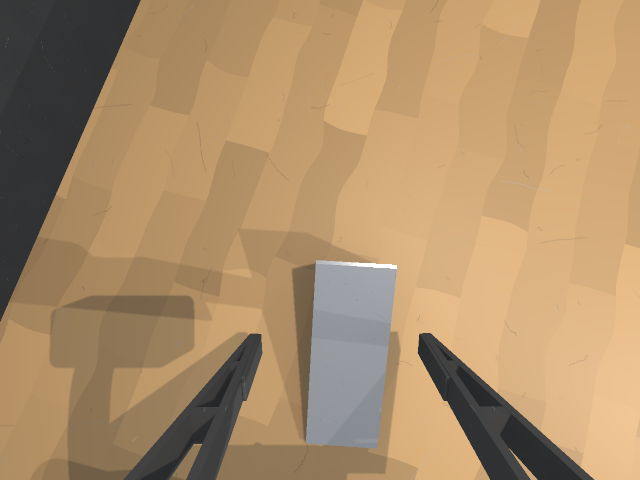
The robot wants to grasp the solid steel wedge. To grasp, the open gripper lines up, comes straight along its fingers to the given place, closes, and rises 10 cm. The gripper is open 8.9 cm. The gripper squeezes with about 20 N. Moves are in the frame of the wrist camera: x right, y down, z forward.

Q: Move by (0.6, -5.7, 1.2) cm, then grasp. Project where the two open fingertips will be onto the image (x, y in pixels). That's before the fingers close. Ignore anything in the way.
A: (276, 242) and (421, 241)

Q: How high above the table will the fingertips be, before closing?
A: 2.4 cm

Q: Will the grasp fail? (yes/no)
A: yes

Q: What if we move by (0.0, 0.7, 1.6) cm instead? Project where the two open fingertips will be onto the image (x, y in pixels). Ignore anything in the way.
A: (267, 345) and (409, 344)

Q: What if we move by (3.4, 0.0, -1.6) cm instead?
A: (320, 355) and (495, 355)

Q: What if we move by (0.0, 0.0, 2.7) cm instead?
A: (270, 328) and (403, 328)

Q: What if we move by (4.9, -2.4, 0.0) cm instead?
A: (347, 301) and (504, 300)
